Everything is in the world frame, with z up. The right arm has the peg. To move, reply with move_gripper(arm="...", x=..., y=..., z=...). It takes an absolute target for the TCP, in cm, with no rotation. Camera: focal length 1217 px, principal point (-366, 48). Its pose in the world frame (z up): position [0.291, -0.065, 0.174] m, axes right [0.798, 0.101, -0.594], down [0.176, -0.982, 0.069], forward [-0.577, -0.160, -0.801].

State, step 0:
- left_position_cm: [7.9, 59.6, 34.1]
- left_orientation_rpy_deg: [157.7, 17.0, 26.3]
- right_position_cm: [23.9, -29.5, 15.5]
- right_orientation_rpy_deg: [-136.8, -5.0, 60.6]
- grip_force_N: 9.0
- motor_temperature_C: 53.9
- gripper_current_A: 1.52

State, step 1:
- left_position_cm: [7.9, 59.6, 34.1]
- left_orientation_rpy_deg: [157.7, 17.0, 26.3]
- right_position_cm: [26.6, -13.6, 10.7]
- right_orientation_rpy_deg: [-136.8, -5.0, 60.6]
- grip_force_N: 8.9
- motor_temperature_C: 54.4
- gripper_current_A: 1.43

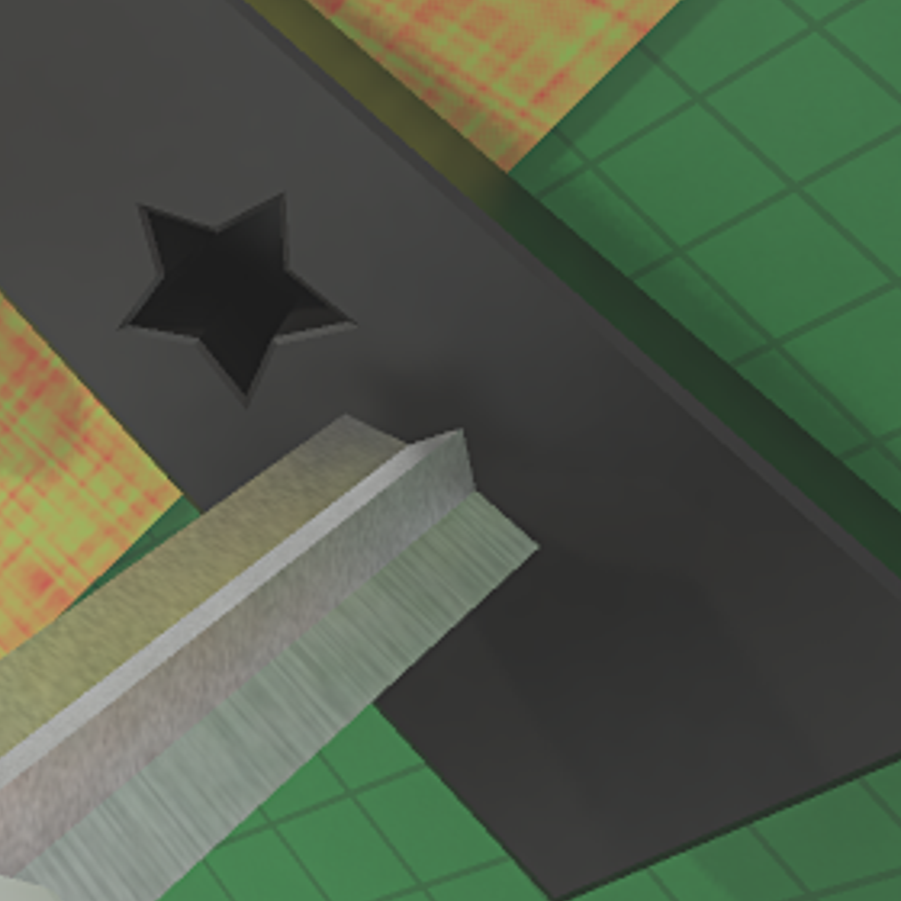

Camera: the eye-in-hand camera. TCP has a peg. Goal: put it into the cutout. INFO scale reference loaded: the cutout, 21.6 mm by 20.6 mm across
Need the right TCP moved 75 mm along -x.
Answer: move_gripper(arm="right", x=19.1, y=-13.6, z=10.7)
